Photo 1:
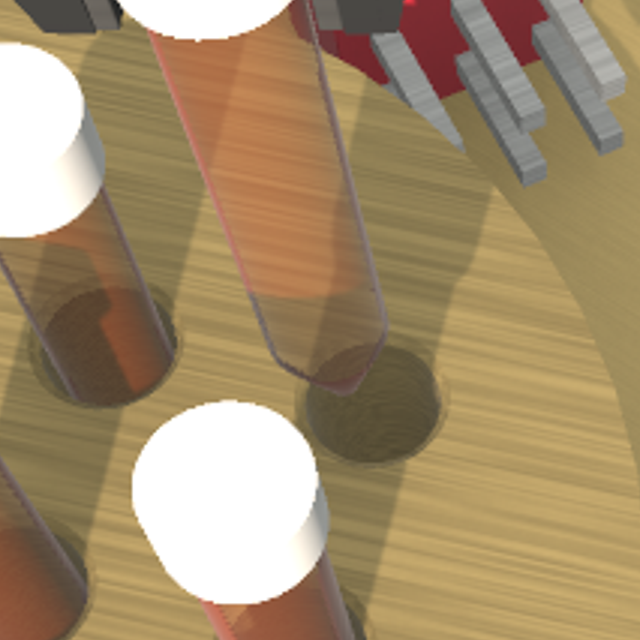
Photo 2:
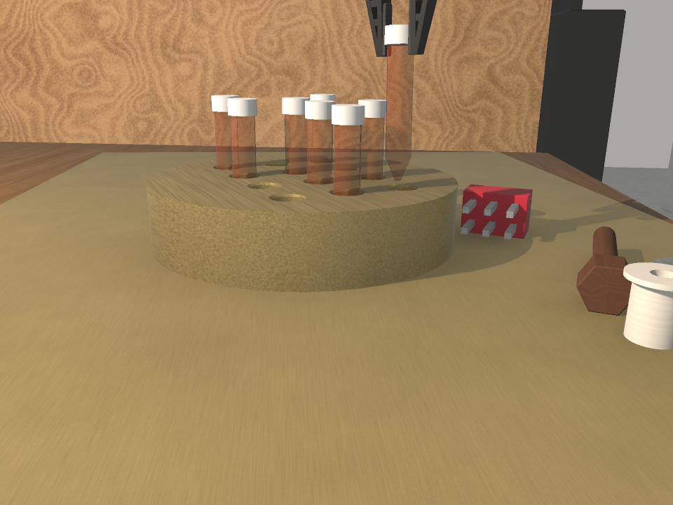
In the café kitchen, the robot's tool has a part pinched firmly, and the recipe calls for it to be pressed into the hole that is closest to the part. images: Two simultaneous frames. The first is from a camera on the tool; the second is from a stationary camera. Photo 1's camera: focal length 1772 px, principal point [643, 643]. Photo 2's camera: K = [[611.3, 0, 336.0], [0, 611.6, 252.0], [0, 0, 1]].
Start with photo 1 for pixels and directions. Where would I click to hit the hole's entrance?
[372, 397]
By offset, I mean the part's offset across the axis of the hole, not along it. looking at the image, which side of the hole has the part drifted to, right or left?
left
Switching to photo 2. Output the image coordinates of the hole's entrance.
[401, 187]
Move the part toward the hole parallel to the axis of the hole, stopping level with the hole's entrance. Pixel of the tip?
[397, 186]
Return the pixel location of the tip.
[397, 180]
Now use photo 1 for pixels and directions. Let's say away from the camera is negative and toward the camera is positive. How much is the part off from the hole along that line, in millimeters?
-0.8 mm
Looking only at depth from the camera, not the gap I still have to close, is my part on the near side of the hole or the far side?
It's on the far side.
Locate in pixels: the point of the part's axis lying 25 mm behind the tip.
[304, 256]
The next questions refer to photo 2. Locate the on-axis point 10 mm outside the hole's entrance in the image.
[401, 167]
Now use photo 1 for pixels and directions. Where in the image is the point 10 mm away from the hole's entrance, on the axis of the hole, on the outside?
[362, 353]
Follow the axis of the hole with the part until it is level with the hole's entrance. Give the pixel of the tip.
[347, 396]
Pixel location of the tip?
[344, 383]
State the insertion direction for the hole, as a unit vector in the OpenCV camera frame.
[-0.04, 0.35, 0.94]
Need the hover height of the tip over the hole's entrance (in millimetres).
3.2
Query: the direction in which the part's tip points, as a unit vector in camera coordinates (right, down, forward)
[0.00, 0.36, 0.93]
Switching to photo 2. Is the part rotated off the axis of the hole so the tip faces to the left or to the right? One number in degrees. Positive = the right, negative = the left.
+1
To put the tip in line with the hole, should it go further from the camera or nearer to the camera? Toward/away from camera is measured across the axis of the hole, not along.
Nearer
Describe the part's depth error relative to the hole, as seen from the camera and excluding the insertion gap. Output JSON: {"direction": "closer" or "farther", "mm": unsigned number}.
{"direction": "farther", "mm": 2.0}
